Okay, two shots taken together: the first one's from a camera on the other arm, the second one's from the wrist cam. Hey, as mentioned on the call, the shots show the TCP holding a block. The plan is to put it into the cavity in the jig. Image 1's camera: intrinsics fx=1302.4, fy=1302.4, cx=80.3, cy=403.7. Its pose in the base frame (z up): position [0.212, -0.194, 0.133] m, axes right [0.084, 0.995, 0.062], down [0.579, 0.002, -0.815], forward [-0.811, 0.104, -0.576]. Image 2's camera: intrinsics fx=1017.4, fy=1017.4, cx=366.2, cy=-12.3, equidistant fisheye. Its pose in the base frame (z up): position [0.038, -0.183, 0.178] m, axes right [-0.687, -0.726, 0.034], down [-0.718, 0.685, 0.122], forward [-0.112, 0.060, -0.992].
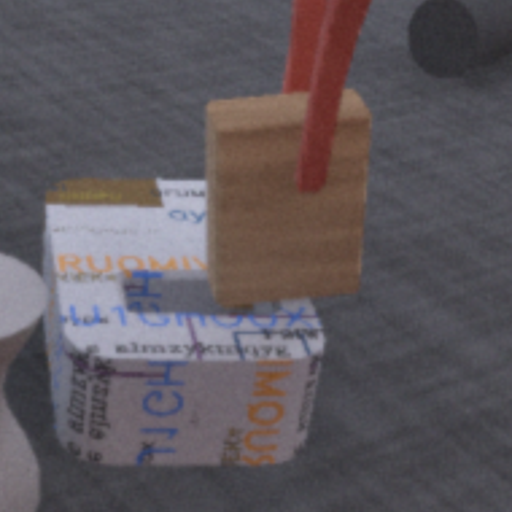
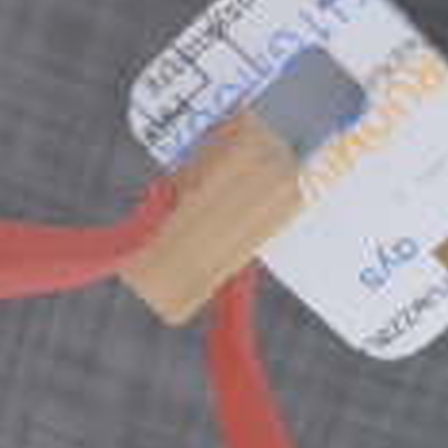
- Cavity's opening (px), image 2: (285, 124)
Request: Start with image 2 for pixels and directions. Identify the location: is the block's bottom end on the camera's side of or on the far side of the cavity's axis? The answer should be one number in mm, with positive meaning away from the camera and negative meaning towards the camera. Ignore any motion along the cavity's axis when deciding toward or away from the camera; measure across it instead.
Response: +11.8
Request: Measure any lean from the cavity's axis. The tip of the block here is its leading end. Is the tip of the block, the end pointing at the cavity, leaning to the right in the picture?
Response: No
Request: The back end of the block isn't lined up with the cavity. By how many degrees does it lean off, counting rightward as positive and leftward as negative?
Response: +4°
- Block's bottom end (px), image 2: (214, 180)
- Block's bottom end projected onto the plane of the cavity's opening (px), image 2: (216, 175)
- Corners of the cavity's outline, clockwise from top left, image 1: (120, 272), (262, 273), (277, 311), (128, 310)
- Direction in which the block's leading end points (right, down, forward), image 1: [0.06, 0.81, 0.58]
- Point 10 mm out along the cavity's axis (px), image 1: (204, 242)
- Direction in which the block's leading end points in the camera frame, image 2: [-0.12, -0.04, 0.99]
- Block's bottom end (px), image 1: (281, 283)
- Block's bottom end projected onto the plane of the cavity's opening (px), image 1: (279, 297)
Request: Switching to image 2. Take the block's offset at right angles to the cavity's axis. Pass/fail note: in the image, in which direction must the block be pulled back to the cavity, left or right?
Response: Right
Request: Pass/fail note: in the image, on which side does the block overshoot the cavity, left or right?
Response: Left
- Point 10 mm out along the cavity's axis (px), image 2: (283, 140)
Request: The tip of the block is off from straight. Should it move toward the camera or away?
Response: toward
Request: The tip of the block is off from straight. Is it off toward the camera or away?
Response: away
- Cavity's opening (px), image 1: (197, 291)
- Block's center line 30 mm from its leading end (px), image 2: (209, 230)
